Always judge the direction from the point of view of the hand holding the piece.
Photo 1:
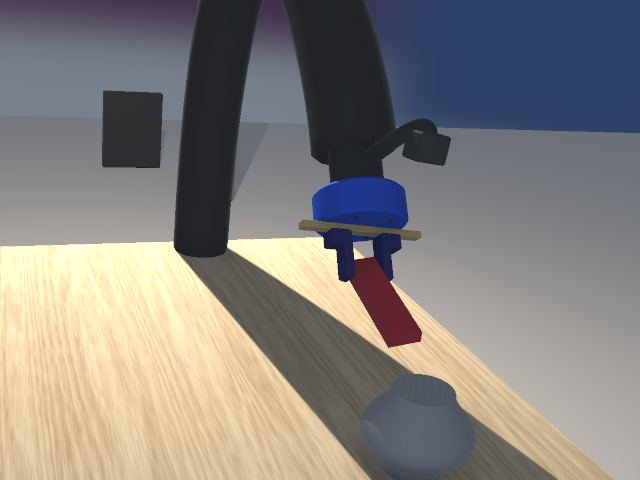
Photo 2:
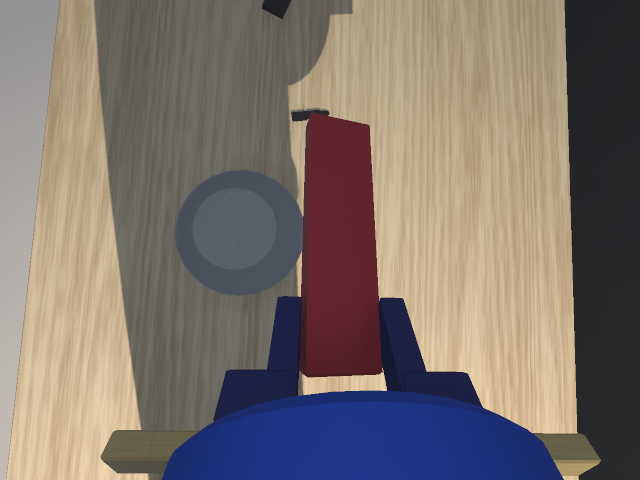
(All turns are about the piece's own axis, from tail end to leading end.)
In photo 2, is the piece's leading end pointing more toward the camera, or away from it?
Away

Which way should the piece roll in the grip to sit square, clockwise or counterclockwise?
Counterclockwise

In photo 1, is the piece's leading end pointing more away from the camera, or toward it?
Toward
